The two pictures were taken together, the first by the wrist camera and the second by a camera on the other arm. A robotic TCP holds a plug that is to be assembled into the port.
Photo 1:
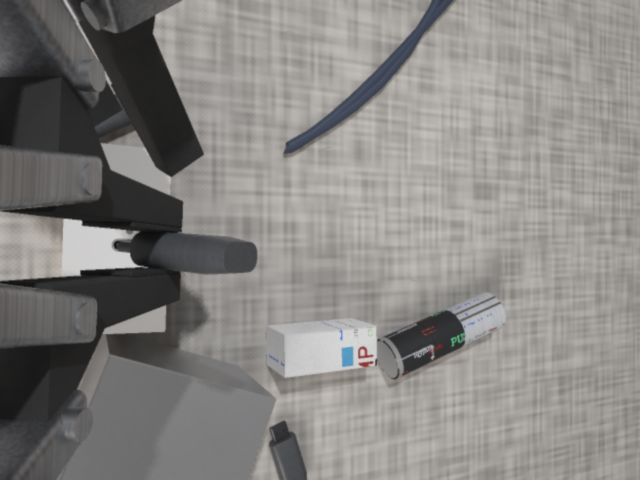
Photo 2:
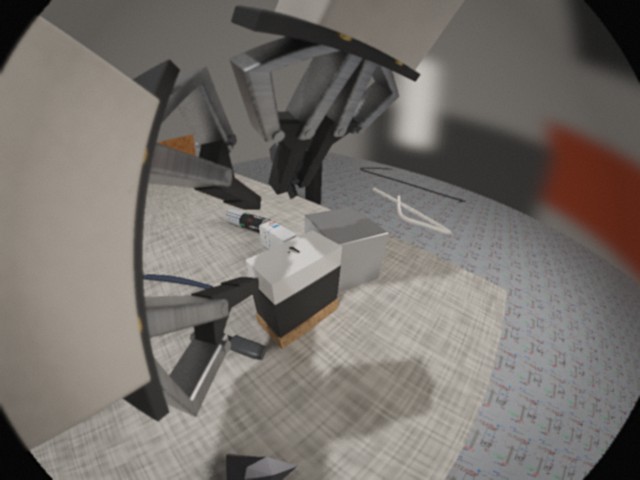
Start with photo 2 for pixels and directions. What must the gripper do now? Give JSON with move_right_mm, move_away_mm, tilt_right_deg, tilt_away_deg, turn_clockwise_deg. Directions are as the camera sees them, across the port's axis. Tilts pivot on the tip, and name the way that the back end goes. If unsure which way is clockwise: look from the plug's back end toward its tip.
{"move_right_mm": -1.1, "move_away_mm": 1.7, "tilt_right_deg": 19, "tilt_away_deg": -30, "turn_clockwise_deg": 0}

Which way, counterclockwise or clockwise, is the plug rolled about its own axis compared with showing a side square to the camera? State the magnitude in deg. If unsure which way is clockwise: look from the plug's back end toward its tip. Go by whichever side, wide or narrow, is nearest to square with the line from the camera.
Unclear from this view: probably between 8° counterclockwise and 40° counterclockwise. I'd look again from closer, or from another side.
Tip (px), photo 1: [131, 246]
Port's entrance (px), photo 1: [129, 245]
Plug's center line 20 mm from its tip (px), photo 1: [194, 252]
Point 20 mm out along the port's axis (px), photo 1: [134, 246]
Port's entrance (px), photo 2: [294, 249]
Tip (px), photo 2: [294, 197]
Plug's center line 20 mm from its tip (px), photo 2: [282, 165]
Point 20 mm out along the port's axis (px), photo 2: [293, 222]
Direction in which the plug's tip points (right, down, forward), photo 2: [0.35, 0.94, 0.06]
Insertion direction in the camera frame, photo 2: [-0.03, 0.85, 0.53]
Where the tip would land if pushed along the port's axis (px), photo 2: [296, 251]
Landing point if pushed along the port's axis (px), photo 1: [121, 244]

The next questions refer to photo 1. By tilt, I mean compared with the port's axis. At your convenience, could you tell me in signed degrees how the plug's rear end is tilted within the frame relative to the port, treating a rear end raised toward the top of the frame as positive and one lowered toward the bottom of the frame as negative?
-3°

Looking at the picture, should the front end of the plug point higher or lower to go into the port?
lower
